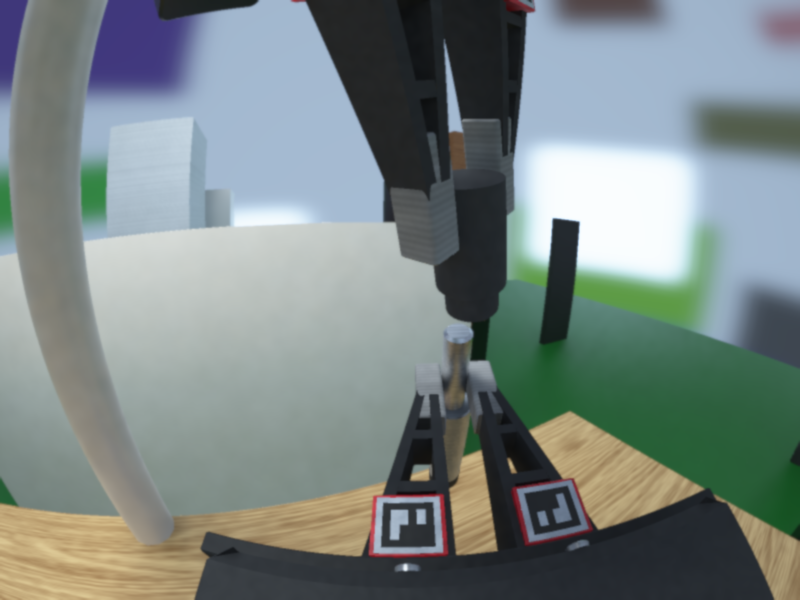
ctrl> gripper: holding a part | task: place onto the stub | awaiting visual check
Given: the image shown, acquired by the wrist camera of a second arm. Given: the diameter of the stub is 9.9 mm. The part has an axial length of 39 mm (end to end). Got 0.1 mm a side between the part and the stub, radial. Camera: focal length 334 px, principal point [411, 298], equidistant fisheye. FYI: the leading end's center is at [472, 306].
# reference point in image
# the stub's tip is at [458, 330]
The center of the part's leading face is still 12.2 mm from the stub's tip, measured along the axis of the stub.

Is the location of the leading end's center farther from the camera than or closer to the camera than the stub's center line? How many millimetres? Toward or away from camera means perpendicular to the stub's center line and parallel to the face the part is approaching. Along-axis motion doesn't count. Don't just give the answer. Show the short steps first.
Leading end at [472, 306], stub at [458, 330]
Gap along the axis ≈ 12.2 mm
Pushed straight on, it lands at [469, 336]
Its miss has a component of 4.8 px closer to the camera
Scale that way ≈ 2.0 px/mm
Offset = 4.8 / 2.0 = 2.4 mm
Final answer: closer, 2.4 mm
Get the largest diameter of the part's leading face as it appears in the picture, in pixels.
53 px
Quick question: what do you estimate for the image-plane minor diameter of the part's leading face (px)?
32 px
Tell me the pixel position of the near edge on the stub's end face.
[457, 338]
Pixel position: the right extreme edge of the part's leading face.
[498, 306]
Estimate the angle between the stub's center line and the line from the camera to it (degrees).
50 degrees
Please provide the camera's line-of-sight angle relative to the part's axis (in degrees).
54 degrees
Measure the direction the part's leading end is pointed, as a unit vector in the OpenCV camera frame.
[0.14, 0.82, 0.56]
